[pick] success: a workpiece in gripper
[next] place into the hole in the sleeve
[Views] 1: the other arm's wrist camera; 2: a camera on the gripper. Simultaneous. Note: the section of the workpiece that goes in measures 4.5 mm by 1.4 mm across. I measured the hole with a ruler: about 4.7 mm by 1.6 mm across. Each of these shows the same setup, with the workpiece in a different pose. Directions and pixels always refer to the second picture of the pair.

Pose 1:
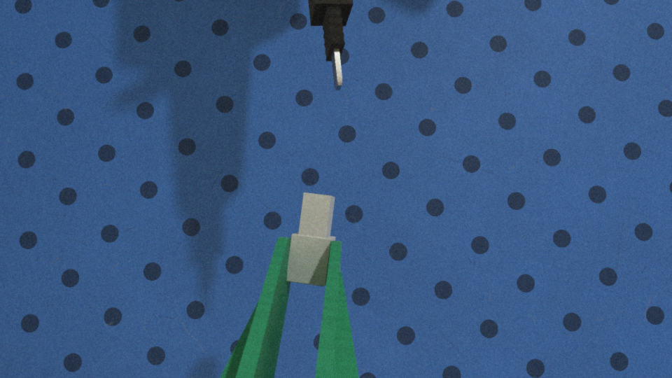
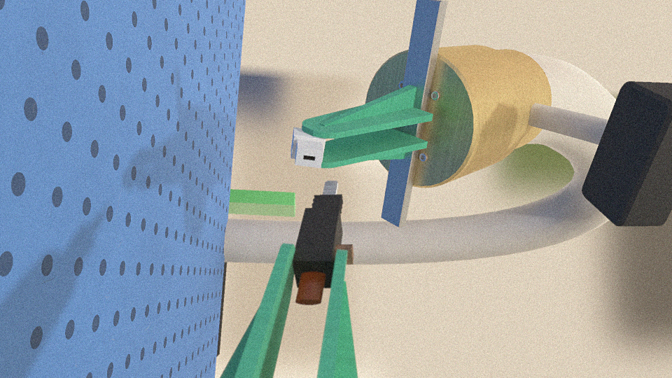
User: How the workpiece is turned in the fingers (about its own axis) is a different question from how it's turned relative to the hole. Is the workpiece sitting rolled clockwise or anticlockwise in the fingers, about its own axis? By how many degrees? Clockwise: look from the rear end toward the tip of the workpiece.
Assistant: anticlockwise, 9°
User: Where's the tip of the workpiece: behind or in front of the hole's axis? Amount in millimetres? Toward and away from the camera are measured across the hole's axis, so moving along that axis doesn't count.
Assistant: 0 mm
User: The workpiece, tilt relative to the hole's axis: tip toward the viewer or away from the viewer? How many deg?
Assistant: toward, 10°
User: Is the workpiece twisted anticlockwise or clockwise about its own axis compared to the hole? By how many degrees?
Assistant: anticlockwise, 15°
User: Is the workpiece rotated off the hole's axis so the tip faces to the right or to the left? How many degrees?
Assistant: right, 12°
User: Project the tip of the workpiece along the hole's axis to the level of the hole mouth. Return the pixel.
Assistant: [326, 154]
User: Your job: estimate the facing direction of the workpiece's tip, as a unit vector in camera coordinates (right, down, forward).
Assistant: [0.10, -0.57, 0.81]
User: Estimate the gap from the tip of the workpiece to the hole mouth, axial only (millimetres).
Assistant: 29 mm

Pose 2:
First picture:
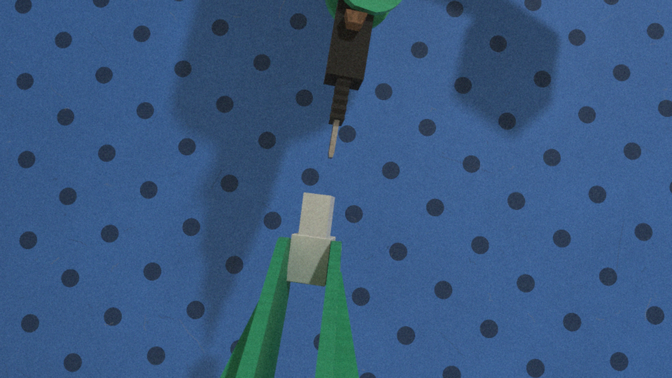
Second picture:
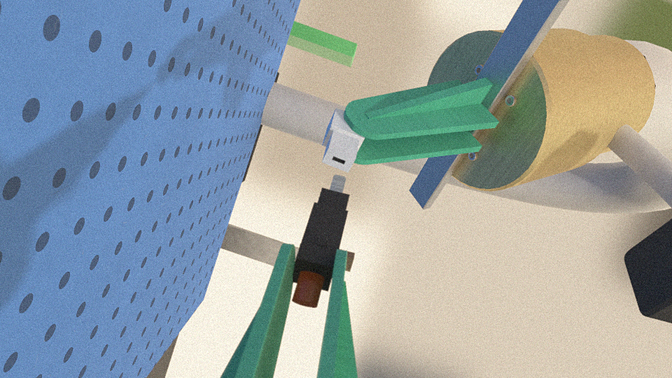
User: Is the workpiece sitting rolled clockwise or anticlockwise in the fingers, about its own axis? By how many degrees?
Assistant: clockwise, 7°
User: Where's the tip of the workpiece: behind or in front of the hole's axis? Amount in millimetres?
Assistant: in front, 1 mm
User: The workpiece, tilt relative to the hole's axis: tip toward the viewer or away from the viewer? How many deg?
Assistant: away, 2°
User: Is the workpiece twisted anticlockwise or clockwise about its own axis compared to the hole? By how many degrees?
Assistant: anticlockwise, 11°
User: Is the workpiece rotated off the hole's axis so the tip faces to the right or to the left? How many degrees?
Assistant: right, 2°
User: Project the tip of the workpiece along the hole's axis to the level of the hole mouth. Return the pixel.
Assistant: [344, 158]
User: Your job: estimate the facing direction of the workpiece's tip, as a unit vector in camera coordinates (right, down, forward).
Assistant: [0.17, -0.61, 0.77]
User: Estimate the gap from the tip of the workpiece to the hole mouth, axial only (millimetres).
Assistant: 10 mm

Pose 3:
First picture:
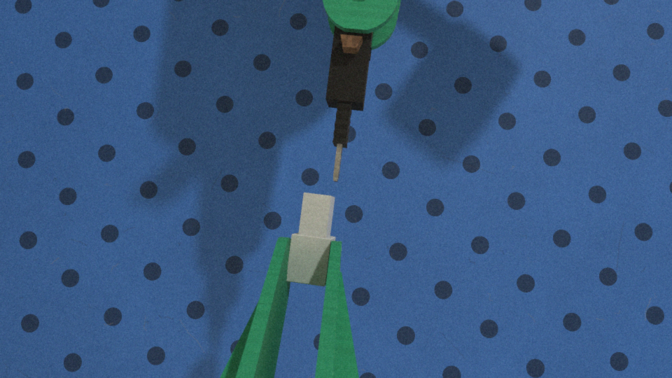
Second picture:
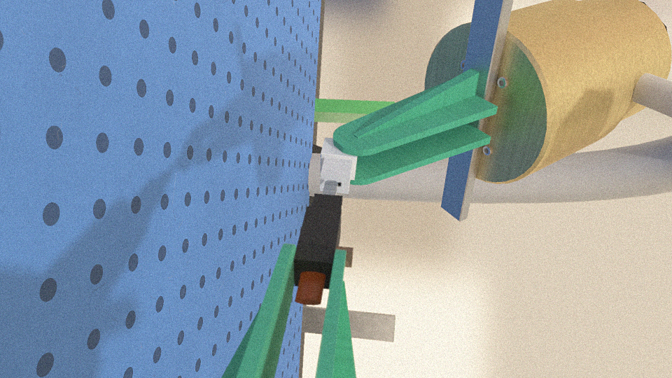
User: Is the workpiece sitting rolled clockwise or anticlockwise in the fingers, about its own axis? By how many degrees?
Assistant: anticlockwise, 2°
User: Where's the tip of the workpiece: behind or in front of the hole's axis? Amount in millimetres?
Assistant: in front, 4 mm
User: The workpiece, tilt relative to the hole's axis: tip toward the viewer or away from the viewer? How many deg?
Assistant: 0°
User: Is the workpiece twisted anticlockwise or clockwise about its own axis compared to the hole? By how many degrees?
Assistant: anticlockwise, 2°
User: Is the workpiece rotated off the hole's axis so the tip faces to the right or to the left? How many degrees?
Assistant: 0°
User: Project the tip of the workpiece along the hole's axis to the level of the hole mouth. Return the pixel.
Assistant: [333, 174]
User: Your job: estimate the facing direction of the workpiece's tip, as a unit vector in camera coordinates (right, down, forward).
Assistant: [0.10, -0.57, 0.81]
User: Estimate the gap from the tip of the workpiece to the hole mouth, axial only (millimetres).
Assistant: 4 mm
